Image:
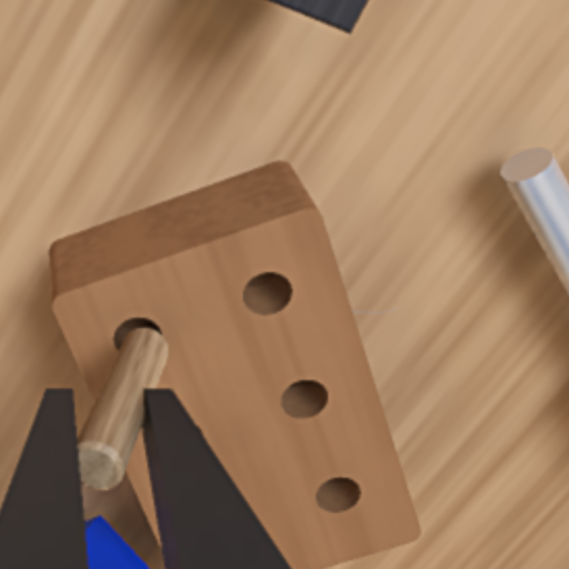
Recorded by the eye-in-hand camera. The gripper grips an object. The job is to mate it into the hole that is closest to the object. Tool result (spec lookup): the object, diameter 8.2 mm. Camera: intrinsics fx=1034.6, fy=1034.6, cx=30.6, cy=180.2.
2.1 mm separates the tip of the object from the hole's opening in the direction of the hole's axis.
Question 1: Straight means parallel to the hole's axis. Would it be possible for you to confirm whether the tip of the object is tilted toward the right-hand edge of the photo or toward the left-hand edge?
It is tilted toward the right-hand edge.

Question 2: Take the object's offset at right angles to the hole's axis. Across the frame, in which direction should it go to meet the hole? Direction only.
left

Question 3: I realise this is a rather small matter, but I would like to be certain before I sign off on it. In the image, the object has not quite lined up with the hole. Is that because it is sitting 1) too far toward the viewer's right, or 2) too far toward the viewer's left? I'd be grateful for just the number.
1

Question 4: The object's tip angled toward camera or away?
away

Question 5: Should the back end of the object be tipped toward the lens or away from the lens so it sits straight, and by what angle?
Away from the lens, 8.6°

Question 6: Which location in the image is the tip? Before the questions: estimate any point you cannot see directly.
(146, 346)

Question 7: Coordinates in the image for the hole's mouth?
(137, 338)

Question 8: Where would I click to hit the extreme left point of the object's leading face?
(128, 347)

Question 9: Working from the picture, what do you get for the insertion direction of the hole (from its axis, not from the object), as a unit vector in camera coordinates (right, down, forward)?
[-0.01, -0.41, 0.91]

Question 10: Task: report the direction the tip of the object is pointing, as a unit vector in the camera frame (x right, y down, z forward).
[0.29, -0.31, 0.90]

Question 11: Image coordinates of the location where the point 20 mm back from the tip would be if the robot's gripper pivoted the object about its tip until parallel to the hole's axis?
(160, 415)

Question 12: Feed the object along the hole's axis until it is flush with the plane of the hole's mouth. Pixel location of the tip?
(145, 340)

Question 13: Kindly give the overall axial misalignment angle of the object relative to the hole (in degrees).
18.5
